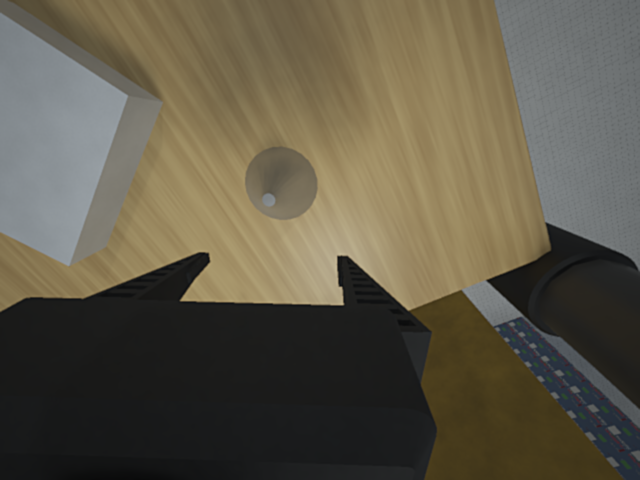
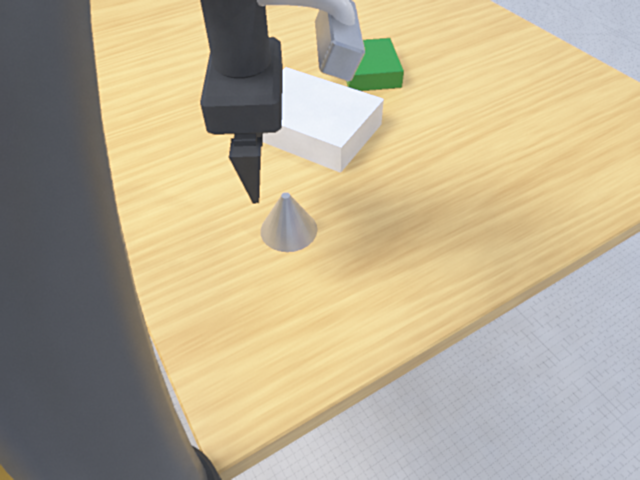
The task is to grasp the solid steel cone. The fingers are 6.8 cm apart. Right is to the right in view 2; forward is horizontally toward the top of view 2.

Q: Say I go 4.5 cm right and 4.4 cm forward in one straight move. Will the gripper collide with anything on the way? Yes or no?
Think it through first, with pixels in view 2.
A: Path of the gripper's tip: (258, 172) to (308, 140)
Height above the table: 9.1 cm to 9.1 cm
Nothing is in the way.
Answer: No
